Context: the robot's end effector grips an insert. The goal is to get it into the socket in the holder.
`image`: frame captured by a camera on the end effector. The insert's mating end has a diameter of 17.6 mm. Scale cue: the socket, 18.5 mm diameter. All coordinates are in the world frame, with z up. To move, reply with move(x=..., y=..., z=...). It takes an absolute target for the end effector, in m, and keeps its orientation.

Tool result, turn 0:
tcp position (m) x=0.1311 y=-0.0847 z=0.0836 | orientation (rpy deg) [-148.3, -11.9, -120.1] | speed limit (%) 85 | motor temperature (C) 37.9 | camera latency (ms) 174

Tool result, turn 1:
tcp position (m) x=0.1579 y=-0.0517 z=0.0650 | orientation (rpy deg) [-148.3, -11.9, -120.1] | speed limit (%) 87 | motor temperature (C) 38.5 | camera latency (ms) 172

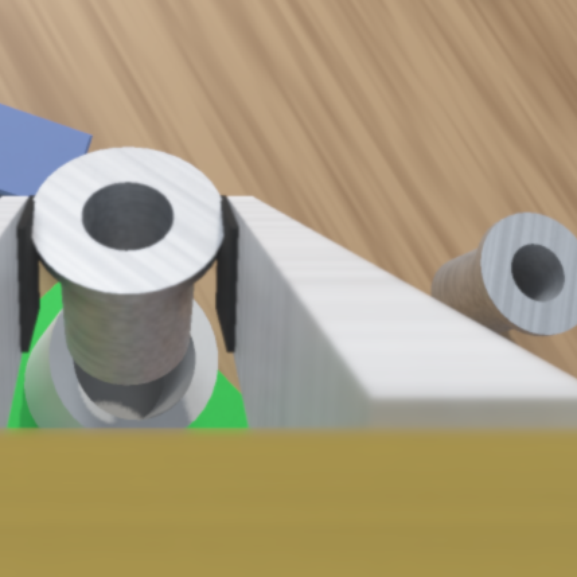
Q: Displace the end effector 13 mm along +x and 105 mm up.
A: move(x=0.1709, y=-0.0517, z=0.1700)
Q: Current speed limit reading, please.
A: 87%
